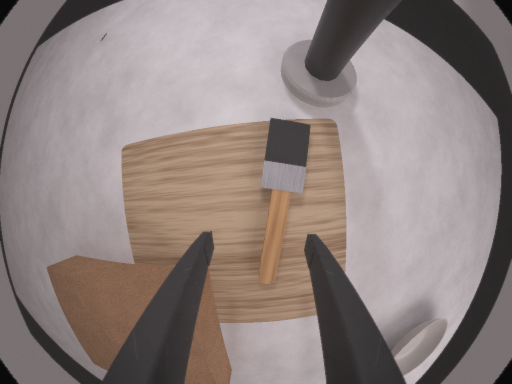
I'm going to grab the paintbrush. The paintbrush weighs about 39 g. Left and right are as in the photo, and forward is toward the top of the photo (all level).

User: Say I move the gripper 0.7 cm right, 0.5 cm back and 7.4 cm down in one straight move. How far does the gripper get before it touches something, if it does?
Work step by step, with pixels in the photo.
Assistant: Path of the gripper's tip: (259, 241) to (265, 227)
Height above the table: 6.3 cm to -1.1 cm
After 6.1 cm, a finger hits the table at (296, 235).
Answer: About 6.1 cm

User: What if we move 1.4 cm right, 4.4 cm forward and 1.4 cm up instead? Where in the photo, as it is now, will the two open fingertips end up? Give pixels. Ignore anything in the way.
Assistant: (228, 178) and (333, 180)

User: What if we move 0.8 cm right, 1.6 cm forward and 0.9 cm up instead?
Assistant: (220, 220) and (321, 222)
